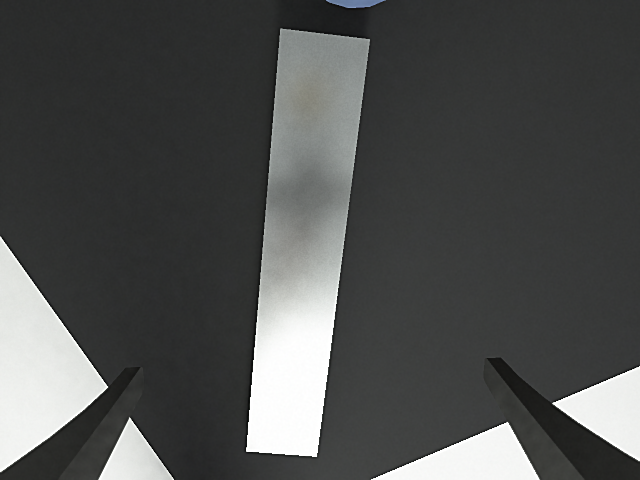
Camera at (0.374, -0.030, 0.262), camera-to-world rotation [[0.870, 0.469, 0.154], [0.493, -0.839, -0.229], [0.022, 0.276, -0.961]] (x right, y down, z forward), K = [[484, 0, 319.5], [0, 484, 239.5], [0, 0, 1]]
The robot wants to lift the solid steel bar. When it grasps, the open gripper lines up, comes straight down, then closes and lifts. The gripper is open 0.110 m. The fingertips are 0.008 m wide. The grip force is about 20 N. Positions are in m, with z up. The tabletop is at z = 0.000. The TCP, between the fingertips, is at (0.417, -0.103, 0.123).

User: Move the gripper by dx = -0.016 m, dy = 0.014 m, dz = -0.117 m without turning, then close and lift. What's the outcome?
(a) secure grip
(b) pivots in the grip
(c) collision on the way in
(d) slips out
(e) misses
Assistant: b

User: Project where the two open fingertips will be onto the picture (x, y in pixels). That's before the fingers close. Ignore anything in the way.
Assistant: (197, 225) and (400, 221)

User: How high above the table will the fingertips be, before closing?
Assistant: 0.006 m
